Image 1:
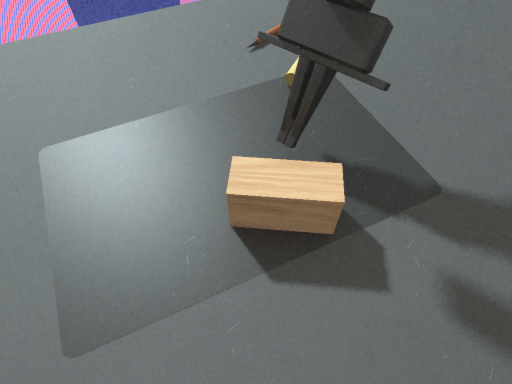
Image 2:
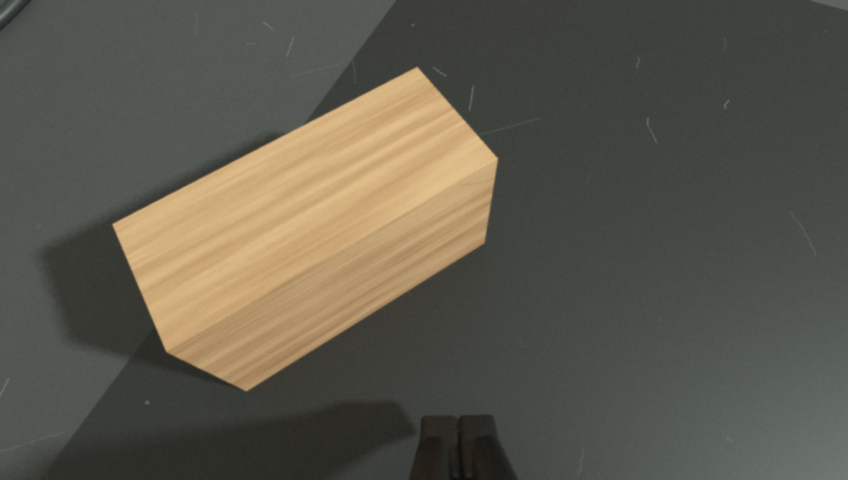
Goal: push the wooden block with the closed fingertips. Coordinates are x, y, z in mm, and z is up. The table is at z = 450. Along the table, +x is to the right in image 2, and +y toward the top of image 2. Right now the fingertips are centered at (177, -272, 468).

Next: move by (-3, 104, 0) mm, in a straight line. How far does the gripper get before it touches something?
About 43 mm
